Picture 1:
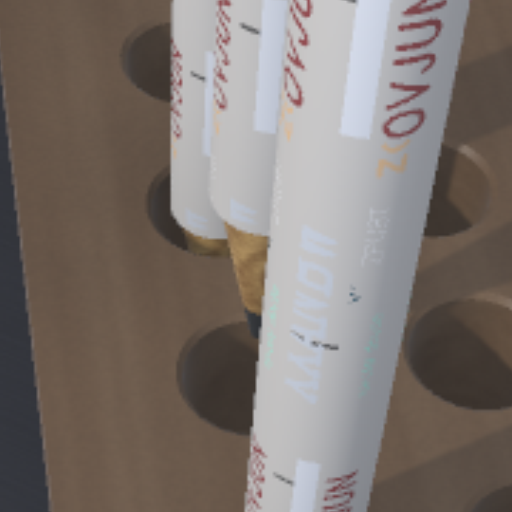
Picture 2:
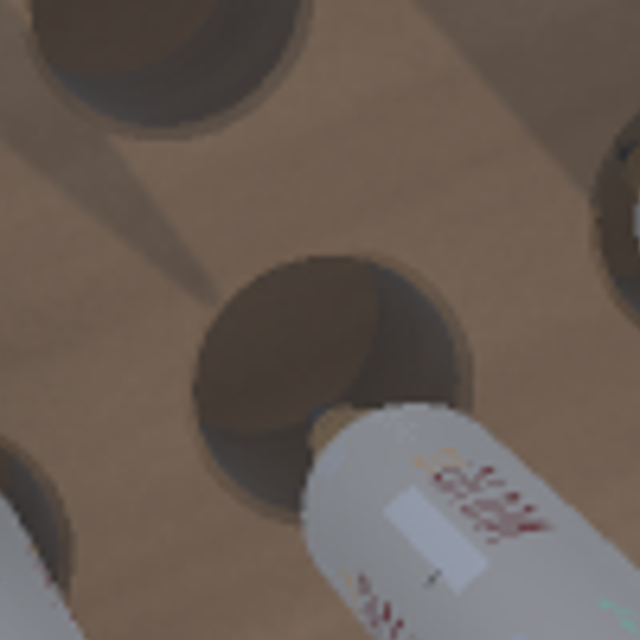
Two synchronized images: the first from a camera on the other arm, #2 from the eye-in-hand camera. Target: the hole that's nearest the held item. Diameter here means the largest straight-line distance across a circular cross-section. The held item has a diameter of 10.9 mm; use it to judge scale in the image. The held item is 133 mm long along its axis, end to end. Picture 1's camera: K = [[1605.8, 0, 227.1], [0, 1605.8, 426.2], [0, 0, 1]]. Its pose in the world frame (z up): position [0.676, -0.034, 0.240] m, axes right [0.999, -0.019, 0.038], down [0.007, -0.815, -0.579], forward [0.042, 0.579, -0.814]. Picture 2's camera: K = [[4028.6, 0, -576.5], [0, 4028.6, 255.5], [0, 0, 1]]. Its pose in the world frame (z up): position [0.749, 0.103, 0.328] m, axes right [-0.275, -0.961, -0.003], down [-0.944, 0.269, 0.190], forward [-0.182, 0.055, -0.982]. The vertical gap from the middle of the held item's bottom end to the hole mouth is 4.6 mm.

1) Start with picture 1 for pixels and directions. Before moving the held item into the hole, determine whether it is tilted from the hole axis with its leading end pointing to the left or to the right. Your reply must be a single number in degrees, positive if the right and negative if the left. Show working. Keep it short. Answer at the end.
Leading end at (256, 333)
30 mm back along its center line: (274, 119)
If it were straight, that would be at (274, 119)
The difference has a component of 0.0 px to the left
At about 11.4 px/mm, that's 0.0 / 11.4 = 0.0 mm
Its back end leans asin(0.0 / 30) = 0° that way
=> 0
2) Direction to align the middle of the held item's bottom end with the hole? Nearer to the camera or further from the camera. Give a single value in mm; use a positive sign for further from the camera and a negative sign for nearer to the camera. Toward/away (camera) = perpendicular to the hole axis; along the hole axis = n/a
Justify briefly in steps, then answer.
Picture 1: leading end at (256, 333), hole at (254, 372)
Picture 2: leading end at (320, 414), hole at (328, 388)
Let g be the gap along the axis, d the offset away from picture 1's camera, and s the offset to the right in picture 1
s ≈ -0.1 mm
In picture 1 it looks 4.0 mm out along the axis: 0.61 g + 0.79 d = 4.0
In picture 2 it looks 0.7 mm out along the axis: 0.31 g - 0.54 d - 0.79 s = 0.7
Solving: g = 4.6 mm, d = 1.5 mm
=> -1.5
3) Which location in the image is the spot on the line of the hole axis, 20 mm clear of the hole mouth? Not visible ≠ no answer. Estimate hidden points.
(265, 244)
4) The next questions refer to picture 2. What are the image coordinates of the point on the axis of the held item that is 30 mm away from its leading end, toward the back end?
(455, 557)
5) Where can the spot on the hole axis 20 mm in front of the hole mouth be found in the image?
(413, 474)
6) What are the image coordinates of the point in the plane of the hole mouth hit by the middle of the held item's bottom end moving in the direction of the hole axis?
(302, 395)
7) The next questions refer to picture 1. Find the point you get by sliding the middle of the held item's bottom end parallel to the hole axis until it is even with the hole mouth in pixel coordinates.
(253, 361)
